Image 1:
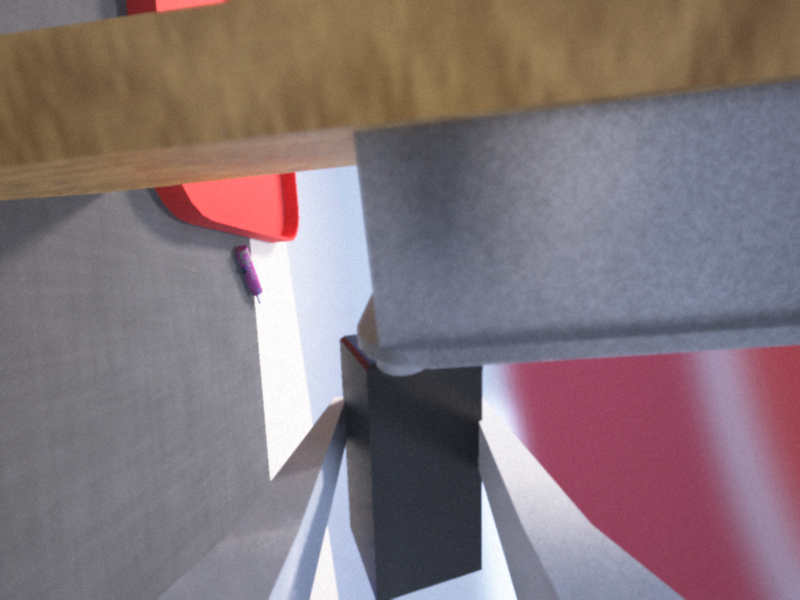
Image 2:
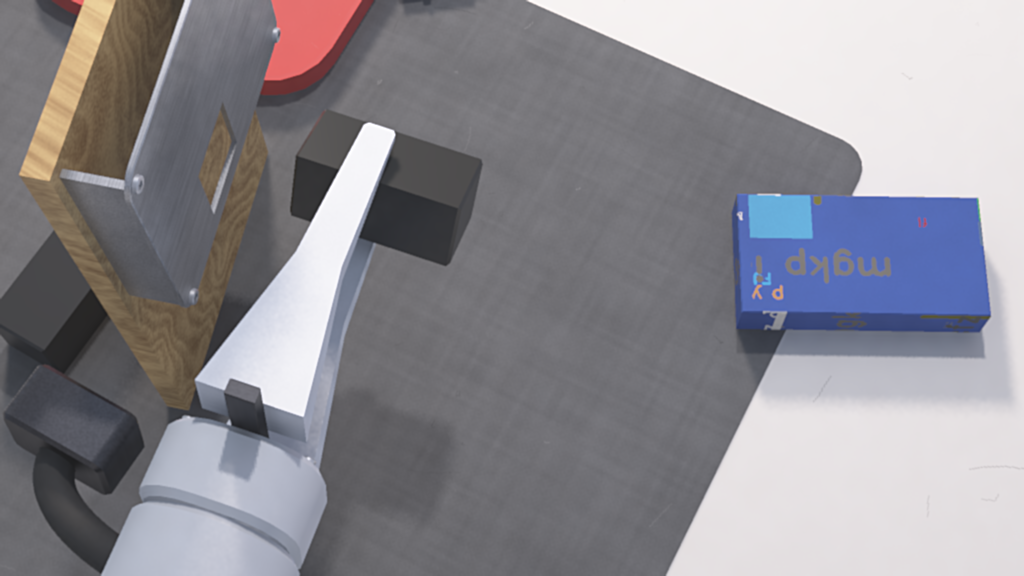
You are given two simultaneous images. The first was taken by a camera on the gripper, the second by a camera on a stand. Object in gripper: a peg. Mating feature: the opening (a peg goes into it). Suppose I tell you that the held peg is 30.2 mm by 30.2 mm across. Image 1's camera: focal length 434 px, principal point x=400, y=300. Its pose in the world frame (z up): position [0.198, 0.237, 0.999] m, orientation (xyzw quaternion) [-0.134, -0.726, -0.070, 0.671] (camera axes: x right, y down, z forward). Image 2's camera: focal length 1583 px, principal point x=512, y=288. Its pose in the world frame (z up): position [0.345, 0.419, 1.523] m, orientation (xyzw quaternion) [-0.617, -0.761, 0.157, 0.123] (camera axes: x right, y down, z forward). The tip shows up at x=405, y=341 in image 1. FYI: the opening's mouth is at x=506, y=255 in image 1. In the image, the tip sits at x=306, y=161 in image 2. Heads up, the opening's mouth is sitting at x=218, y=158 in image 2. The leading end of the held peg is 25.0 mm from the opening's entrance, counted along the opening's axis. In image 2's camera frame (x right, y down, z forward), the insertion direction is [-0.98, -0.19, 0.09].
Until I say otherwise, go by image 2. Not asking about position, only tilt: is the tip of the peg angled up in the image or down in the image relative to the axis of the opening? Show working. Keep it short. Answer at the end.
Tip at x=306, y=161
50 mm back along its center line: x=430, y=201
If it were straight, that would be at x=434, y=185
The difference has a component of 16.7 px down in the image
At about 2.65 px/mm, that's 16.7 / 2.65 = 6.3 mm
Its back end leans asin(6.3 / 50) = 7° that way, so its tip points up in the image
Answer: up
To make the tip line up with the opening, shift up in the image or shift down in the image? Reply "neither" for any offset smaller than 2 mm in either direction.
down
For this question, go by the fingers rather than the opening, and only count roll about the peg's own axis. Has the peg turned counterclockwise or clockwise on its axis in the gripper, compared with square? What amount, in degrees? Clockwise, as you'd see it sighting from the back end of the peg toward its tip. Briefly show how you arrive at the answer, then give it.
Across its tip, its midline runs from x=302, y=188 to x=309, y=133
Square in the fingers, that would run from x=307, y=179 to x=304, y=142
So it's rolled about 20° clockwise
Answer: clockwise, 20°
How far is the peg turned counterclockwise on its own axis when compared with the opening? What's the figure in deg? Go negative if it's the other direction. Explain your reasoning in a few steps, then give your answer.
Across its tip, its midline runs from x=302, y=188 to x=309, y=133
Matched to the opening, that would run from x=308, y=177 to x=303, y=144
So it's rolled about 24° clockwise
Answer: -24
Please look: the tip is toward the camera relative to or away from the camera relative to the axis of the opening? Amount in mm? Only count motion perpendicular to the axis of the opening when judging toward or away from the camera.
away, 29.9 mm
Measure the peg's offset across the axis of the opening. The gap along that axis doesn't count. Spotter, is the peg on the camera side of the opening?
No
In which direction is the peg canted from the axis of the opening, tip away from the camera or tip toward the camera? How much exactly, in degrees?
toward, 1°
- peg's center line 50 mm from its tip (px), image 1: x=410, y=507
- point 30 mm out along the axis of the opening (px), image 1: x=510, y=383
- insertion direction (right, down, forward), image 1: [-0.10, -0.95, -0.28]
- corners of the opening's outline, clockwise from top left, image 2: x=222, y=101, x=236, y=142, x=214, y=214, x=198, y=176
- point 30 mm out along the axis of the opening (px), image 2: x=298, y=173
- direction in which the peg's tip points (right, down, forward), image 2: [-0.95, -0.31, 0.07]
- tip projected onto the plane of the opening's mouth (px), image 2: x=242, y=149
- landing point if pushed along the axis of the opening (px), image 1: x=395, y=251
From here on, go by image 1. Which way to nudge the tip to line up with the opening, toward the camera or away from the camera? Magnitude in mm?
toward, 16.8 mm
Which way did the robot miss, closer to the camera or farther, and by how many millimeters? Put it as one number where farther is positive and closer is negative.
+16.8 mm
